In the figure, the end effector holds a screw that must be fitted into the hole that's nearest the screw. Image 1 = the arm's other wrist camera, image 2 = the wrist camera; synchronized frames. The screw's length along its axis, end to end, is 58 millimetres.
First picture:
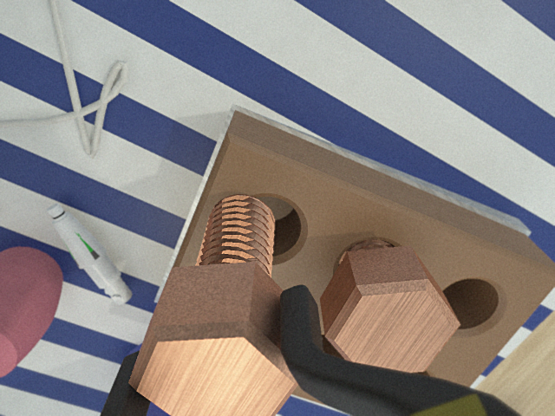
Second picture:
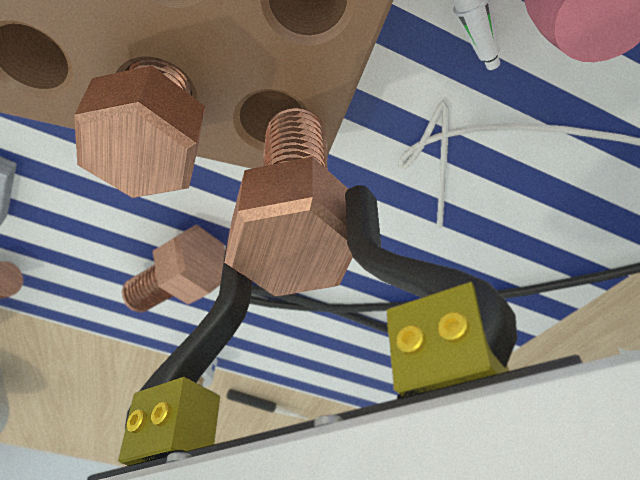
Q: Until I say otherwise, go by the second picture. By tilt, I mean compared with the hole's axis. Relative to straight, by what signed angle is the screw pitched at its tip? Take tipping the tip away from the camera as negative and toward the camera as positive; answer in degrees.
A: -7°

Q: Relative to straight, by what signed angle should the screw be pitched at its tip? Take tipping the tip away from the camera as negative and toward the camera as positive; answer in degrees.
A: +7°

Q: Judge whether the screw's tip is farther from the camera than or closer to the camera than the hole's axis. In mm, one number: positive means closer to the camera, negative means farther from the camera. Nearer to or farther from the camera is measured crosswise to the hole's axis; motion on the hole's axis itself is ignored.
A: -2.5

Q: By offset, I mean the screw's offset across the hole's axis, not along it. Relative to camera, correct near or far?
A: Near

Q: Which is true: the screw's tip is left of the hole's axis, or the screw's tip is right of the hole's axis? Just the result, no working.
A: right
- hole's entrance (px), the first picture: (266, 230)
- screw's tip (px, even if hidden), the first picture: (242, 220)
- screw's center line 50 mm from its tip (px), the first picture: (219, 354)
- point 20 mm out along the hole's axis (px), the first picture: (265, 266)
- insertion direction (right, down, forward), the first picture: [0.00, -0.43, 0.90]
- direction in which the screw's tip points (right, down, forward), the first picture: [0.03, -0.54, 0.84]
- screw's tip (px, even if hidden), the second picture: (296, 133)
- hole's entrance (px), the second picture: (272, 122)
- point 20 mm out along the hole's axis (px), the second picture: (268, 163)
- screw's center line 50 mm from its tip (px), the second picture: (292, 234)
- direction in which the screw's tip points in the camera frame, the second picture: [-0.01, -0.68, 0.73]
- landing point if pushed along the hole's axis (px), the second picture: (296, 130)
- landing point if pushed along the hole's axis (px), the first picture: (242, 218)

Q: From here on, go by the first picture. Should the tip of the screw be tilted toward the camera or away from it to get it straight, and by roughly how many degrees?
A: Away from the camera, 7°

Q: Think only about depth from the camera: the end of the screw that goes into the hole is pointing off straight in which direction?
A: Toward the camera
